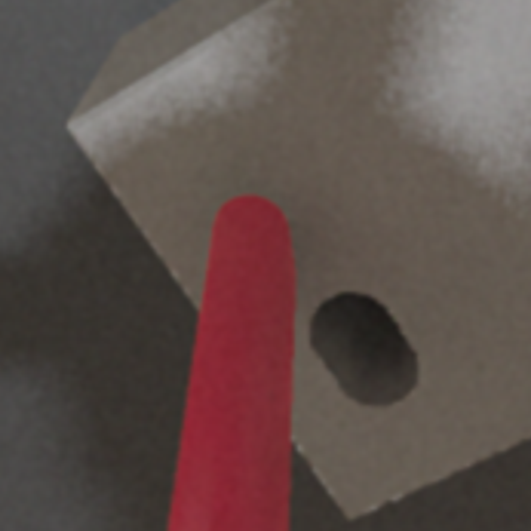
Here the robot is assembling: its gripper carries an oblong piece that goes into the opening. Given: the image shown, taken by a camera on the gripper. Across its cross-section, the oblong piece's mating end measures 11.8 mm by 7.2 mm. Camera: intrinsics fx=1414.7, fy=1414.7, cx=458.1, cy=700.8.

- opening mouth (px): (364, 352)
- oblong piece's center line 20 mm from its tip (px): (246, 354)
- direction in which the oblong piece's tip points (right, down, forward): [-0.07, -0.66, 0.75]
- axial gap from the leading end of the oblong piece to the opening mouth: 2 mm
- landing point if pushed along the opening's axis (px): (257, 246)
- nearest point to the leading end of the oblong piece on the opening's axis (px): (363, 361)

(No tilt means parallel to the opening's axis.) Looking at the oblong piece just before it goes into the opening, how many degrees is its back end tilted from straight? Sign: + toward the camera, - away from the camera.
+2°

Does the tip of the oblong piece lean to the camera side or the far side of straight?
It leans to the far side, by 2°.

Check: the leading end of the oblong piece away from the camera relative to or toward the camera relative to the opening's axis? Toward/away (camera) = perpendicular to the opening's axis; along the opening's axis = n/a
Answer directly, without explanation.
toward

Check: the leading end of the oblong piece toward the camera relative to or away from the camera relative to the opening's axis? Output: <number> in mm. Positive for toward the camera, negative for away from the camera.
8

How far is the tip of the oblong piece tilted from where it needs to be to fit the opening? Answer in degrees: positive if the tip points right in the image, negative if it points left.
-5°

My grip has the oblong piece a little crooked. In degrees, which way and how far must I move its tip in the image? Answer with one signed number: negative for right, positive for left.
-5°

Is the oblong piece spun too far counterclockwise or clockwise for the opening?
Clockwise
